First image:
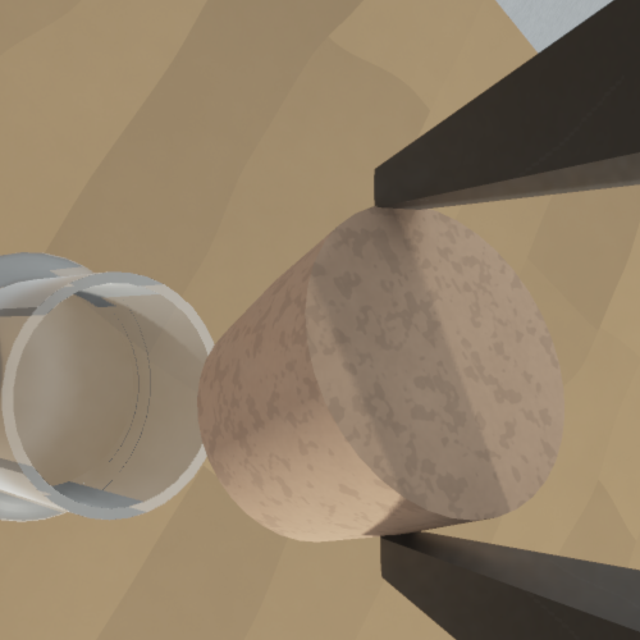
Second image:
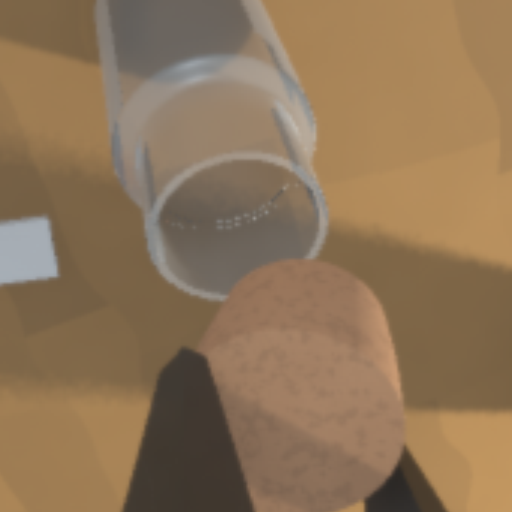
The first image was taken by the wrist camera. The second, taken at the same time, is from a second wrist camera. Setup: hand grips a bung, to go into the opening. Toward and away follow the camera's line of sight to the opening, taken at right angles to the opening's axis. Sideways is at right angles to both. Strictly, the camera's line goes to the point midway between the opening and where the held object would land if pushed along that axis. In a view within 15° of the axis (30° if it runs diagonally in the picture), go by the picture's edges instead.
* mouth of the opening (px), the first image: (119, 395)
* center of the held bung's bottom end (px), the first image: (300, 423)
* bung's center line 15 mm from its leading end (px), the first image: (374, 387)
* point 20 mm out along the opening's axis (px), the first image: (188, 402)
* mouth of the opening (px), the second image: (238, 230)
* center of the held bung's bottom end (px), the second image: (302, 335)
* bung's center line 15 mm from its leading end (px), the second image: (295, 385)
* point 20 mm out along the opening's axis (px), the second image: (255, 294)
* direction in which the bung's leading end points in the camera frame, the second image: [0.28, -0.49, 0.83]
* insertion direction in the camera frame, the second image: [-0.01, -0.64, 0.76]
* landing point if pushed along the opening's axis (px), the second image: (264, 211)
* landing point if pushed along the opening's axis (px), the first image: (156, 406)
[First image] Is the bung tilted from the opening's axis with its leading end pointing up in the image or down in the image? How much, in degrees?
19° down
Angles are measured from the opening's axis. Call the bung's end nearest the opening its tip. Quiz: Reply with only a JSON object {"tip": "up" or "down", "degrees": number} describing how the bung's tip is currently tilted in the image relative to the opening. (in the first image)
{"tip": "down", "degrees": 19}
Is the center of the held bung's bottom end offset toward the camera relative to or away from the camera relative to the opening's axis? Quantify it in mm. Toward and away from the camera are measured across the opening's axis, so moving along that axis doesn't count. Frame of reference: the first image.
6.5 mm away
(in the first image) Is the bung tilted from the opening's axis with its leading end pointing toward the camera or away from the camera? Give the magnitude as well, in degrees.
3° away
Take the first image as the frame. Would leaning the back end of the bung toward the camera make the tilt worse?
Yes
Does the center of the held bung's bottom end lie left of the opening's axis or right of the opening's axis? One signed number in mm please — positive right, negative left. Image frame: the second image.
6.1
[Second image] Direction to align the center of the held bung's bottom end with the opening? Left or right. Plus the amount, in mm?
6.1 mm left
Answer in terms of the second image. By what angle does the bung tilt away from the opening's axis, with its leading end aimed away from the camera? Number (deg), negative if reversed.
15
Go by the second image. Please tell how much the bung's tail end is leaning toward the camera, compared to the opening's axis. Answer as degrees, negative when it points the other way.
15
